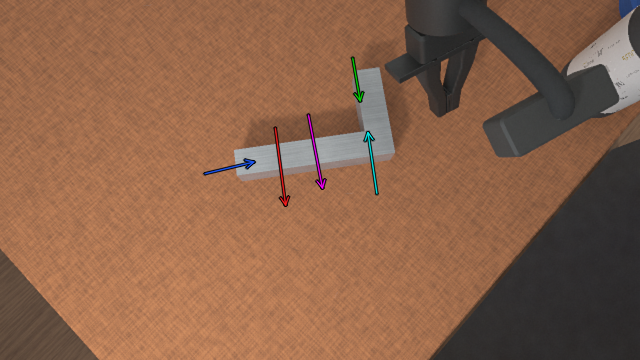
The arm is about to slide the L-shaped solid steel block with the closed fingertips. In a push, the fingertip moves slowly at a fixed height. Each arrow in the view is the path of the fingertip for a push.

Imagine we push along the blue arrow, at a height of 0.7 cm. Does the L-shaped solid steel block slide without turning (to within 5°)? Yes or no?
Yes
